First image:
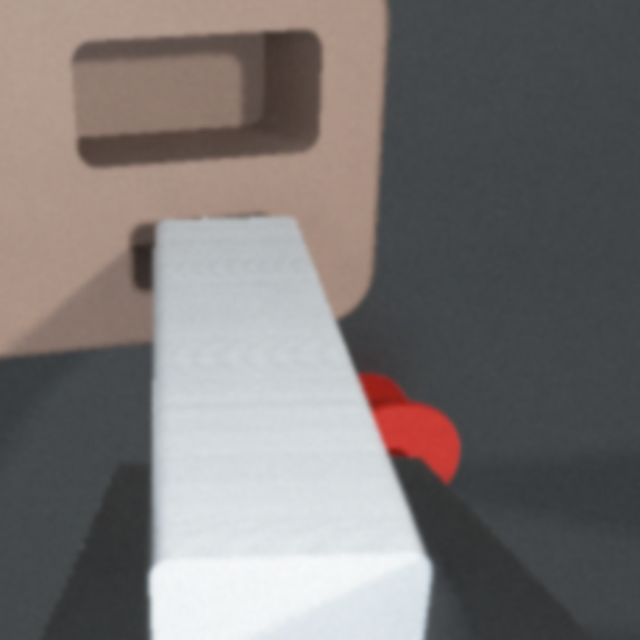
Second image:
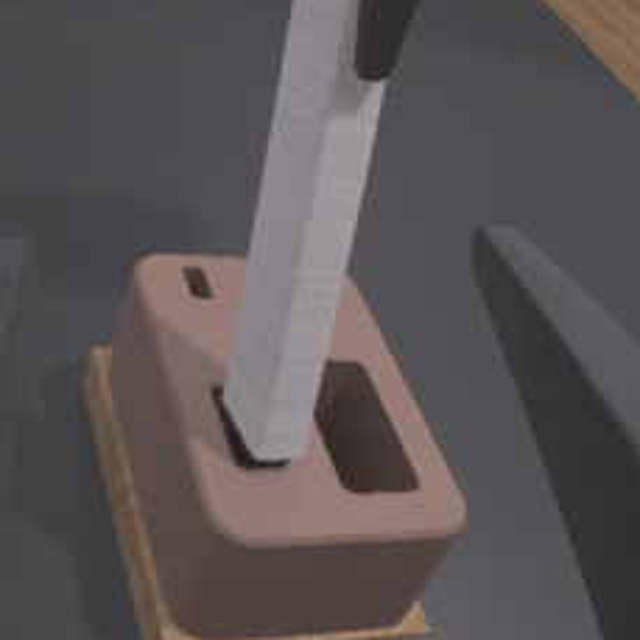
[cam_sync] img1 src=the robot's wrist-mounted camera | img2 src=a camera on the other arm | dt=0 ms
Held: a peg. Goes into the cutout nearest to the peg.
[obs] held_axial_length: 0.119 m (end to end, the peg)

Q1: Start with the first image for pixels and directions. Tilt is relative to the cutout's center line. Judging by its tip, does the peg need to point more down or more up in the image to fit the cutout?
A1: down
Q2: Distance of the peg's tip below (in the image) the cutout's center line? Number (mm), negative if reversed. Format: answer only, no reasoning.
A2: -1.4
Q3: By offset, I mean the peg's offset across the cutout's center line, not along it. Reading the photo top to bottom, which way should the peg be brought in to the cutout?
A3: Toward the bottom
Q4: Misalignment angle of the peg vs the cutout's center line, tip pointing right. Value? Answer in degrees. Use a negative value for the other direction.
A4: 12
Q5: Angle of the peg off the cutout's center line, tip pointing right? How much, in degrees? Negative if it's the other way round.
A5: 12
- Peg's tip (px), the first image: [226, 250]
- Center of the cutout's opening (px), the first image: [202, 254]
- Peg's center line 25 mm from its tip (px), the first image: [233, 293]
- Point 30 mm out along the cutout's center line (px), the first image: [244, 297]
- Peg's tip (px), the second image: [261, 425]
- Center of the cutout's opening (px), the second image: [248, 423]
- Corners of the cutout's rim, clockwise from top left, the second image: [210, 383], [258, 384], [288, 465], [238, 466]
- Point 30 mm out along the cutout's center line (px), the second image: [283, 334]
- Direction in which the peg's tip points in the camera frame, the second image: [-0.13, 0.89, 0.43]
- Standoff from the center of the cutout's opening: 3.3 mm
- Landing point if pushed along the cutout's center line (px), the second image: [257, 435]
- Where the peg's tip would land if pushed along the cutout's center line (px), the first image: [221, 246]
